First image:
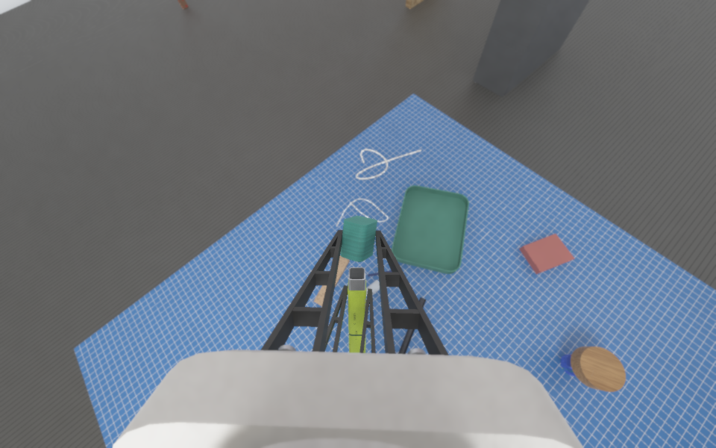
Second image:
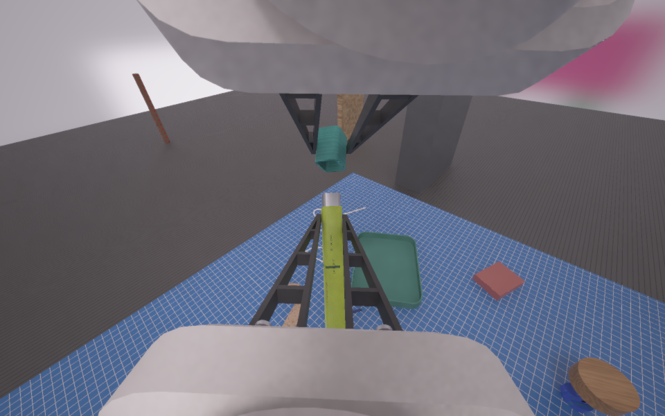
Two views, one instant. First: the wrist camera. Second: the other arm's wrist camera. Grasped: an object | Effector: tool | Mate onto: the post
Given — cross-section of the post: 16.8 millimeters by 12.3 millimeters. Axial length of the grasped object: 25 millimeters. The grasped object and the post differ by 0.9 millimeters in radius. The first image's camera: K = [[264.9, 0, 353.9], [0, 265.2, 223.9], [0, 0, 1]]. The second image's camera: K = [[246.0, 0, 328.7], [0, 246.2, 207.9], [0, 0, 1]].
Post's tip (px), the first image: (357, 273)
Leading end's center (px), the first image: (356, 255)
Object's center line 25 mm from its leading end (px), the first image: (361, 220)
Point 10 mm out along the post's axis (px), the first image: (356, 261)
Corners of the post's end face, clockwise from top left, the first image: (349, 267), (365, 267), (365, 279), (348, 279)
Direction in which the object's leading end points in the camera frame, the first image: [-0.11, 0.96, 0.25]
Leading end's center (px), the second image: (330, 166)
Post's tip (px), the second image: (330, 194)
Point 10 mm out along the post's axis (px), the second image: (330, 181)
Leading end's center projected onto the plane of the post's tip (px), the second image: (331, 193)
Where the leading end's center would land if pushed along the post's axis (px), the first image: (356, 278)
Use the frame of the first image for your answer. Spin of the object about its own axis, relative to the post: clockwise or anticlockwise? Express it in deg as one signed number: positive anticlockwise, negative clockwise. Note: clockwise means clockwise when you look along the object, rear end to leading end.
-28.9
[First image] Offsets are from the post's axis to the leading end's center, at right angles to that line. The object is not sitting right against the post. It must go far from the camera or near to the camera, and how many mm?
Far from the camera, by 6.9 mm.
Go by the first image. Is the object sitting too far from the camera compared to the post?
No
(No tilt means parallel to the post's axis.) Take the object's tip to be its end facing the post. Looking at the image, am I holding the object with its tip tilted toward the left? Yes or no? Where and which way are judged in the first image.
Yes
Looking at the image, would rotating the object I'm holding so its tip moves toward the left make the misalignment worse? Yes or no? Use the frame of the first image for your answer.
Yes
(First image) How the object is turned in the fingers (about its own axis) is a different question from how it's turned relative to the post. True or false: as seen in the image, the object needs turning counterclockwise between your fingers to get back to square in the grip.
True
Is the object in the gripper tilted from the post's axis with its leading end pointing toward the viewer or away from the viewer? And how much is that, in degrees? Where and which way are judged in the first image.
Toward, 7.9°
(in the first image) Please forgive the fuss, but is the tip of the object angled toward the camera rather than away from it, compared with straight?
Yes
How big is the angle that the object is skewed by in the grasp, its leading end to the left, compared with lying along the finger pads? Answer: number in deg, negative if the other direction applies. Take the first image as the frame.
+6.2
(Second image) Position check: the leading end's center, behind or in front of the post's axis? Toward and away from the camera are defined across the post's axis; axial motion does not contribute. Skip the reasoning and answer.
In front
